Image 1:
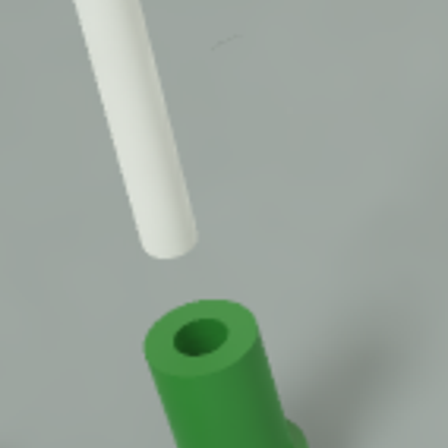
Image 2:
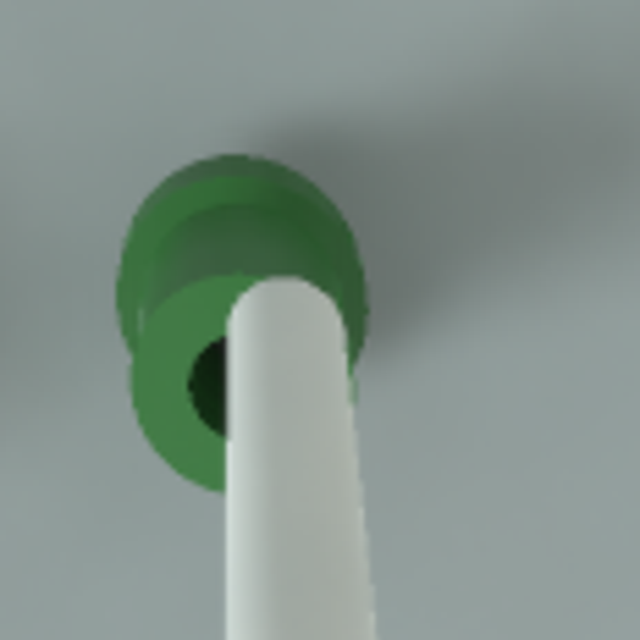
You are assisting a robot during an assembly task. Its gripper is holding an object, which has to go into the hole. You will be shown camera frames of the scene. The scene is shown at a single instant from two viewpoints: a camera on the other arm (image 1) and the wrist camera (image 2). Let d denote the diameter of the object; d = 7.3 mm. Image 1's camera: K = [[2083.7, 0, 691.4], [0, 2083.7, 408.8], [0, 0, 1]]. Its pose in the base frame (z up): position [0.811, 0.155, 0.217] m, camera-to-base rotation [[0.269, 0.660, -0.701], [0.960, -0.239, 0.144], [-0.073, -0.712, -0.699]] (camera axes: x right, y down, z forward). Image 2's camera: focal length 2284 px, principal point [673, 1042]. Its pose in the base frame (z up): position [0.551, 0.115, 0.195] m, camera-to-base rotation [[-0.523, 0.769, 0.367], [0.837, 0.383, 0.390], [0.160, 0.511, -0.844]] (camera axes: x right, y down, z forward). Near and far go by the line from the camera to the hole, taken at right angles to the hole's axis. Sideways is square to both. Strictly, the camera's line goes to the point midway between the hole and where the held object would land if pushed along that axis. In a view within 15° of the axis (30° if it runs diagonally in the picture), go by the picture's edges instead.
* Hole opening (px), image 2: [243, 388]

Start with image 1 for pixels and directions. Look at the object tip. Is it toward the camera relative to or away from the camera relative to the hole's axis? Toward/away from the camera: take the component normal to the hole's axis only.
Away

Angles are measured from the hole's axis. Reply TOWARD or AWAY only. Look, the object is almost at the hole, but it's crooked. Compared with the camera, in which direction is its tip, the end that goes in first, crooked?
AWAY

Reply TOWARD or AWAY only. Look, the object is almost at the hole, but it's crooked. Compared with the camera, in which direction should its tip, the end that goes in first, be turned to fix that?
TOWARD
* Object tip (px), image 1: [169, 239]
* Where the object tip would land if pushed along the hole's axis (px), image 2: [283, 292]

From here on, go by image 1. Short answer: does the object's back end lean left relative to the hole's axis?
No

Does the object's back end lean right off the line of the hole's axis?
Yes
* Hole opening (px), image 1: [200, 337]
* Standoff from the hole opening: 12 mm
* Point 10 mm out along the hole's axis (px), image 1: [182, 281]
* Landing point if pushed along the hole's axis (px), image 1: [191, 304]
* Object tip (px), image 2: [286, 334]

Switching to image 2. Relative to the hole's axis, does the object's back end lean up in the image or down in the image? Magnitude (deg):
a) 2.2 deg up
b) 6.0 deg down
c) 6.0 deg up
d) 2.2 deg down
b
